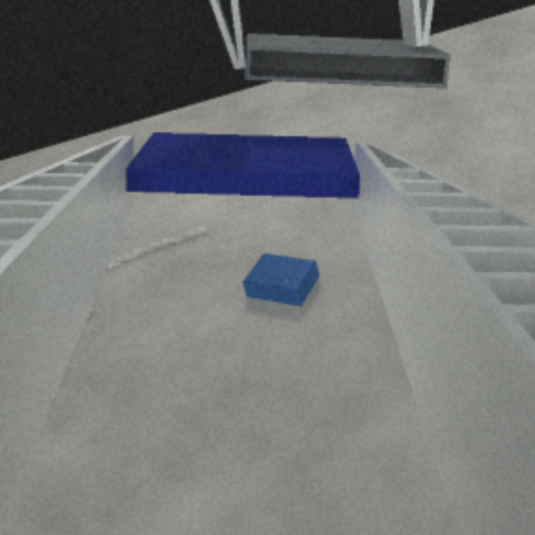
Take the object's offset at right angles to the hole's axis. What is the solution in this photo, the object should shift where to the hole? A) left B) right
B

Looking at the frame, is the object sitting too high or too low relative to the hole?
Too low

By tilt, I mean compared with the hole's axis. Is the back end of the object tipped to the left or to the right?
left

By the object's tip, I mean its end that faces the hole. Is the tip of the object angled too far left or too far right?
Too far right

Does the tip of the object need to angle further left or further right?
Further left
